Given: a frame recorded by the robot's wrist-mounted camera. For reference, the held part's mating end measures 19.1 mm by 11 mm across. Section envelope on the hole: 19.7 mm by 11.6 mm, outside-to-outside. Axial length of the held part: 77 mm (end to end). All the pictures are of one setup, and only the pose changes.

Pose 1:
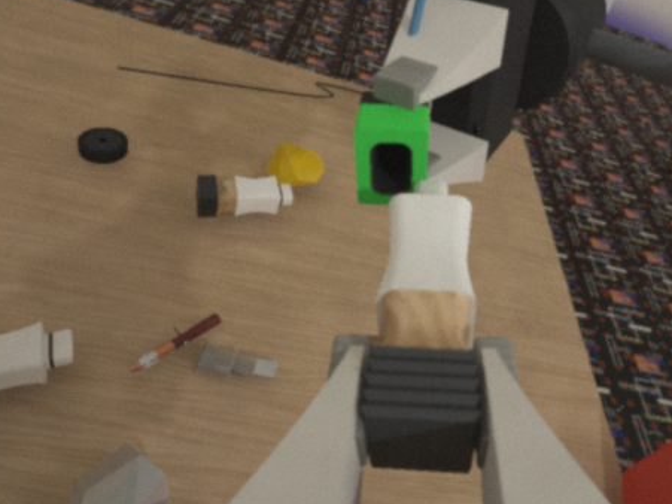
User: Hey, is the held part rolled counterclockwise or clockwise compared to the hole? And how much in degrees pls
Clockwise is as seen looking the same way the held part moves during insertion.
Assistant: Counterclockwise, 2°
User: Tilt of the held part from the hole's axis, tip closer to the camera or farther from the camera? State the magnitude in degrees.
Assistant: 0°

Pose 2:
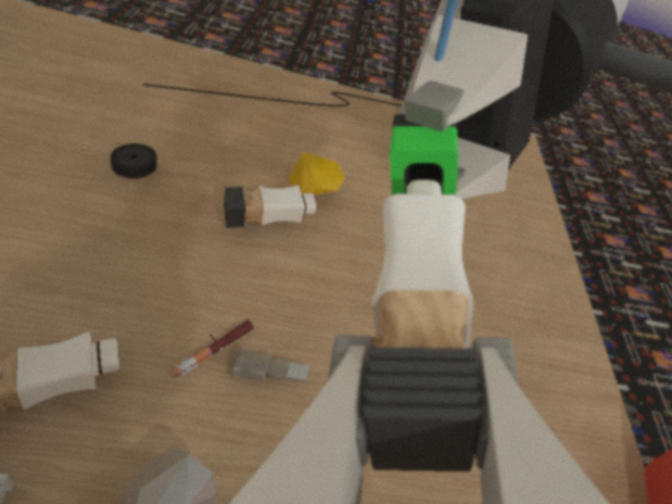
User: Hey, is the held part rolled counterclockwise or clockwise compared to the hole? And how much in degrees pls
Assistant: 0°
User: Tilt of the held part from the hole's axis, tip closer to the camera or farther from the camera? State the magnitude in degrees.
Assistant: 0°

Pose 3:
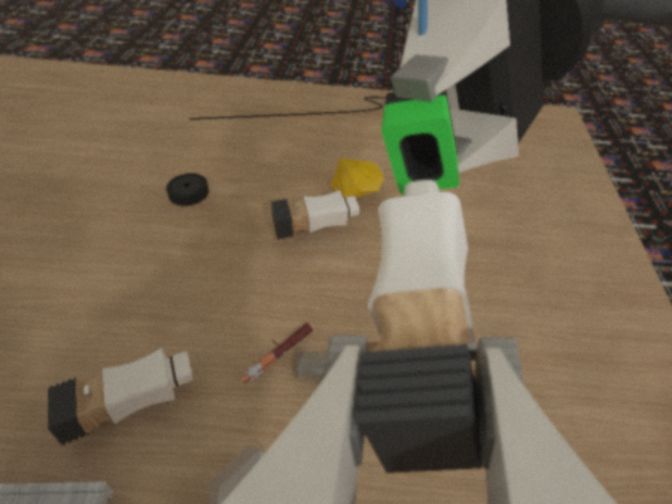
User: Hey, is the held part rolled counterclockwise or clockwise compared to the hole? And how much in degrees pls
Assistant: Clockwise, 1°
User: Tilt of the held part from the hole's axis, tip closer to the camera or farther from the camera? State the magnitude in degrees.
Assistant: 0°

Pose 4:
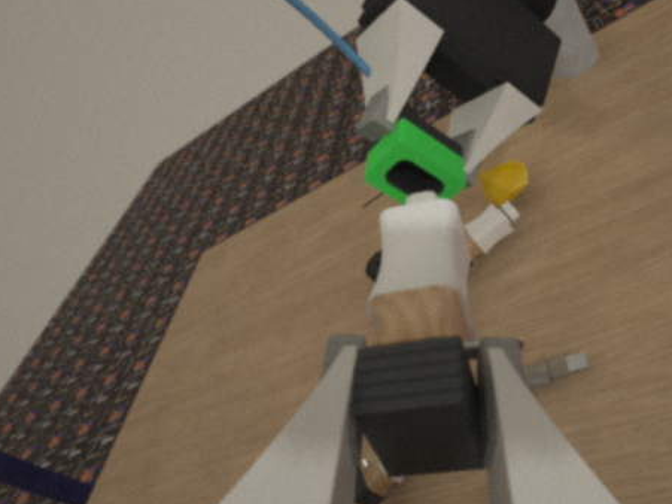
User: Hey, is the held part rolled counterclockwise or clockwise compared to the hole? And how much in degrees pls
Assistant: Clockwise, 36°
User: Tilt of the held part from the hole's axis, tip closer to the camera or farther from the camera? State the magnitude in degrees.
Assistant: Farther, 5°

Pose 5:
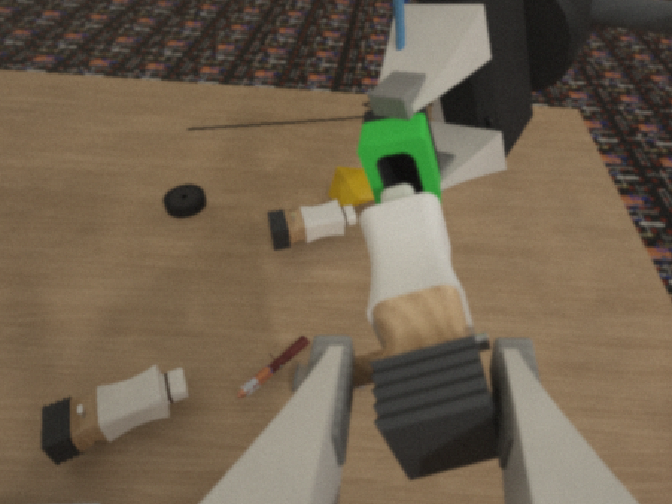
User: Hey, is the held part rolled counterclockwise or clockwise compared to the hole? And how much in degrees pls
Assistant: 0°
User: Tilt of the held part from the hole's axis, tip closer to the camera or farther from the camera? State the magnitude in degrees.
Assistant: Farther, 2°

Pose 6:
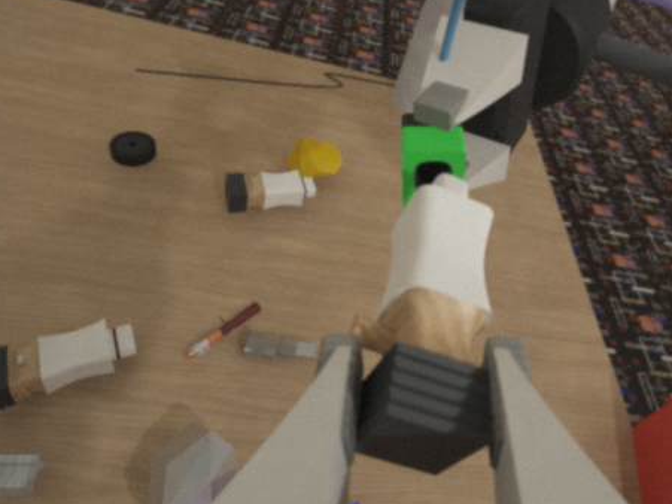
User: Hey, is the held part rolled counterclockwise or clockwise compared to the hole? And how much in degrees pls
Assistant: Clockwise, 23°

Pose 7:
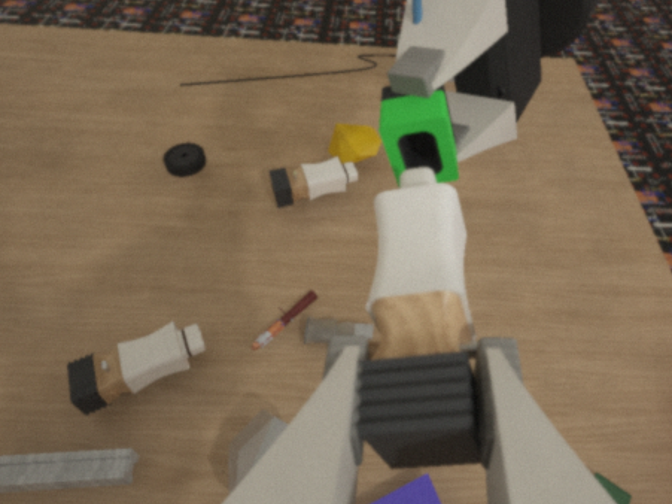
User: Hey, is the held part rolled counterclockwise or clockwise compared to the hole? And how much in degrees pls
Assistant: 0°
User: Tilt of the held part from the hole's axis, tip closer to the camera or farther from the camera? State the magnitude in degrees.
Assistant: 0°

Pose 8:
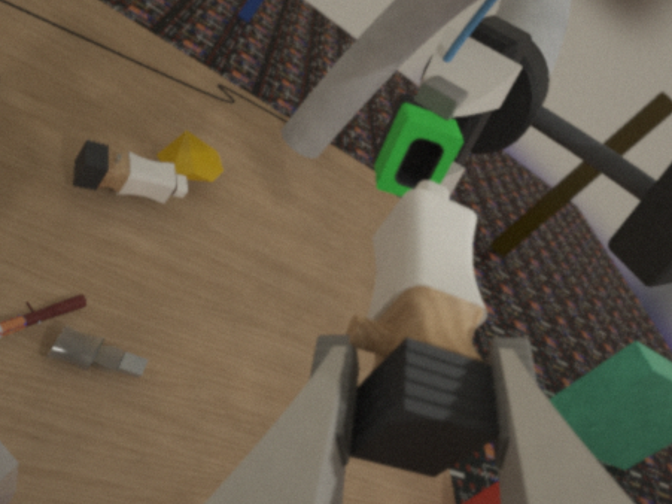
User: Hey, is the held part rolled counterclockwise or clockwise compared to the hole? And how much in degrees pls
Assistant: Clockwise, 5°
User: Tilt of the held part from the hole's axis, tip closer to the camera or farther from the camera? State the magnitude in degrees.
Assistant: Closer, 4°
